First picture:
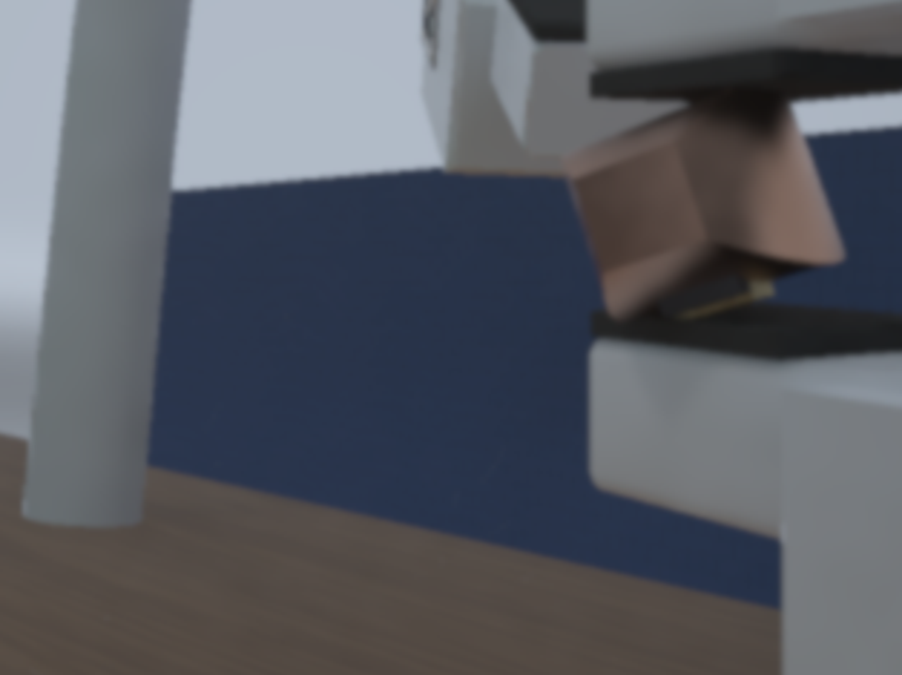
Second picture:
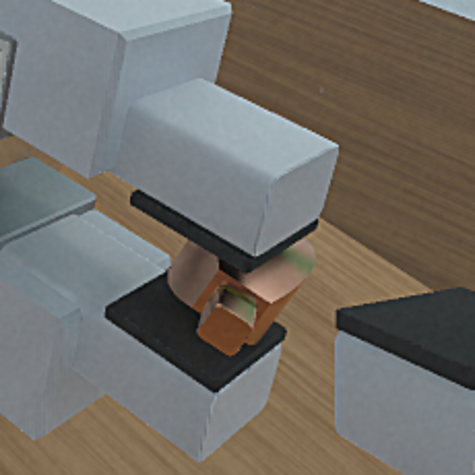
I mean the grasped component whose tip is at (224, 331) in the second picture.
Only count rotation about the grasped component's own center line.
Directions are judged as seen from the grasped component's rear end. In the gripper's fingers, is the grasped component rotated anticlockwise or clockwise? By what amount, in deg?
18.3 degrees anticlockwise

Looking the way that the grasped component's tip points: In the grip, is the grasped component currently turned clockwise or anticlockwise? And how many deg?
18.3 degrees anticlockwise

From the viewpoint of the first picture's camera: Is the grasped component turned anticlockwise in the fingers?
Yes
